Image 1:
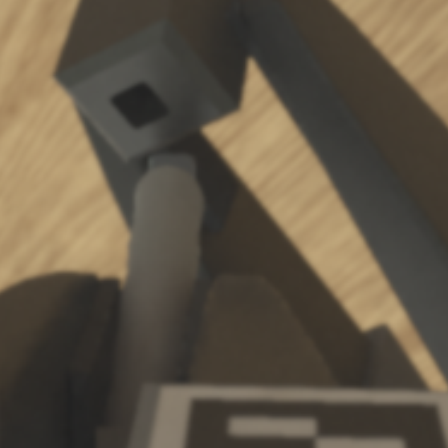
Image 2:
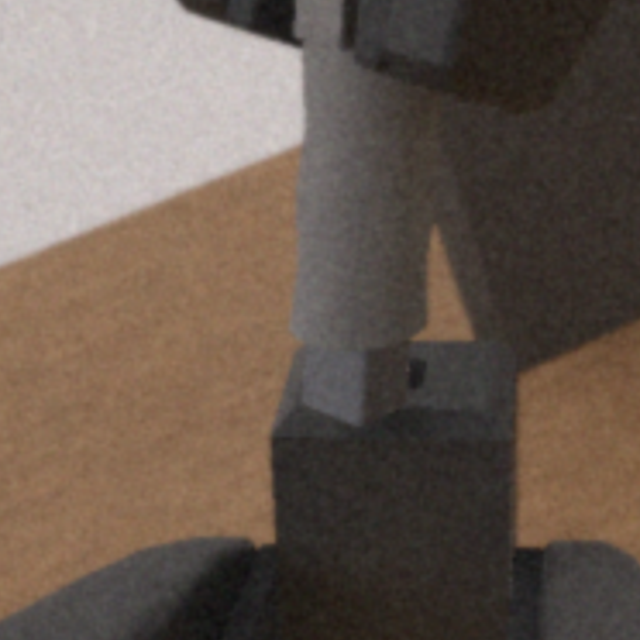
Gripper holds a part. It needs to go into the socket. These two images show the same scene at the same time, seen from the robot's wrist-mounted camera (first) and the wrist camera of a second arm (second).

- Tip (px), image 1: (172, 171)
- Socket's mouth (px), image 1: (139, 105)
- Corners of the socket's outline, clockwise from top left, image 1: (107, 98), (144, 79), (172, 113), (134, 131)
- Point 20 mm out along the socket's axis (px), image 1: (103, 243)
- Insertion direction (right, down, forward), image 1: [0.09, -0.65, 0.75]
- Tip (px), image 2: (355, 404)
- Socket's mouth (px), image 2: (386, 374)
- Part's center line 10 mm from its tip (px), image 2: (365, 237)
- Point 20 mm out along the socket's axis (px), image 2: (376, 45)
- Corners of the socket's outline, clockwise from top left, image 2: (351, 358), (427, 358), (422, 390), (344, 389)
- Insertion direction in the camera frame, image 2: [-0.01, 0.90, 0.43]
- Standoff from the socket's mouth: 1.5 mm
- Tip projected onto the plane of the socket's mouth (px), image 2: (356, 428)
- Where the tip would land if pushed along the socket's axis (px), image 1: (174, 162)

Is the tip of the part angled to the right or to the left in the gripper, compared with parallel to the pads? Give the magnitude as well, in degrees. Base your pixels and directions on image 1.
0°

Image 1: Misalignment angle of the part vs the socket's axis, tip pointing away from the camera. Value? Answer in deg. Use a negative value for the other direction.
4

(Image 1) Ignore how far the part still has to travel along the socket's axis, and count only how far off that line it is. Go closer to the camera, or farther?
Closer.

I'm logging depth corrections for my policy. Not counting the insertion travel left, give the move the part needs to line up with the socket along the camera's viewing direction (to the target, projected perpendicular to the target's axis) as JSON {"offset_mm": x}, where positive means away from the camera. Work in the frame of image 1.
{"offset_mm": -5.9}

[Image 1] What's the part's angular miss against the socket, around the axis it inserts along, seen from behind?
34 degrees clockwise

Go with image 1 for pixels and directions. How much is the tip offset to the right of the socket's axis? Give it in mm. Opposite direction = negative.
4.6

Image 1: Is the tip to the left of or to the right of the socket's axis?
Right

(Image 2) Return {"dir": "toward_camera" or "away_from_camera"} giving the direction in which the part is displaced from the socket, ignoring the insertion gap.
{"dir": "toward_camera"}
